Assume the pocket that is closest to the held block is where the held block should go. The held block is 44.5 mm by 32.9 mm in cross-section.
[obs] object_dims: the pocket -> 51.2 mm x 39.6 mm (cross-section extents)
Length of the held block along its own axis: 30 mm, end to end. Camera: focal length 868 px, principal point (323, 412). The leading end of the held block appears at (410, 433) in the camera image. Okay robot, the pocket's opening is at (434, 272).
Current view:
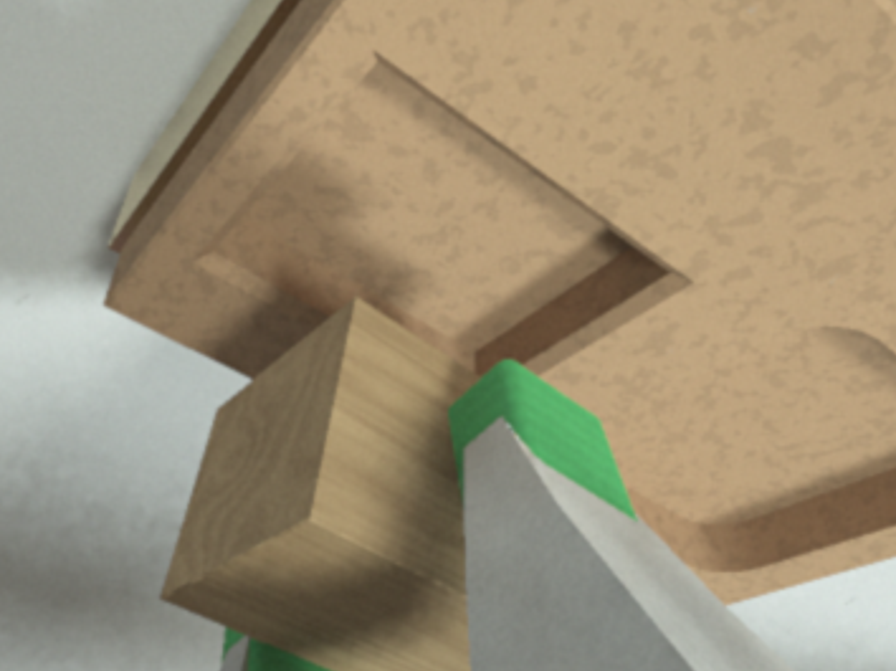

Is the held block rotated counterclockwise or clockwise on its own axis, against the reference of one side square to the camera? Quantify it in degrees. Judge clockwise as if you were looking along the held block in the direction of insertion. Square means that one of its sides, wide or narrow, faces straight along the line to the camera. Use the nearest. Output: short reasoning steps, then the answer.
Across its leading end, its midline runs from (279, 357) to (523, 499)
Square to the camera, that would run from (254, 411) to (572, 456)
So it's rolled about 36° clockwise
Answer: Clockwise, 36 deg

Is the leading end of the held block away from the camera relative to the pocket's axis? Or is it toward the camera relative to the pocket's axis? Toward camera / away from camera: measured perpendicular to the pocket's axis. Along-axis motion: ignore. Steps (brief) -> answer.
Leading end at (410, 433), pocket at (434, 272)
Gap along the axis ≈ 19.8 mm
Pushed straight in, it lands at (418, 325)
Its miss has a component of 54.2 px away from the camera
Scale that way ≈ 4.66 px/mm
Offset = 54.2 / 4.66 = 11.6 mm
Answer: Away

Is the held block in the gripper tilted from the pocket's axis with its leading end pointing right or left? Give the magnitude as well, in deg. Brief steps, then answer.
Leading end at (410, 433)
20 mm back along its center line: (392, 562)
If it were straight, that would be at (400, 564)
The difference has a component of 8.4 px left
At about 7.96 px/mm, that's 8.4 / 7.96 = 1.1 mm
Its rear end leans asin(1.1 / 20) = 3° that way, so its leading end points right
Answer: Right, 3 deg

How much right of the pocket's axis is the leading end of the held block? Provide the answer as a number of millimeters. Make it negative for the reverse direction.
-1.8

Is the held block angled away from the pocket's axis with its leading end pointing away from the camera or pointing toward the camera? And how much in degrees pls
Away, 1 deg

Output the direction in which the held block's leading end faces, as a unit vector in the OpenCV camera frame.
[0.17, -0.80, 0.57]

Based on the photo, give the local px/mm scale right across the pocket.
7.1

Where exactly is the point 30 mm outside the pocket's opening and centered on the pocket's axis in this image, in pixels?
(423, 450)
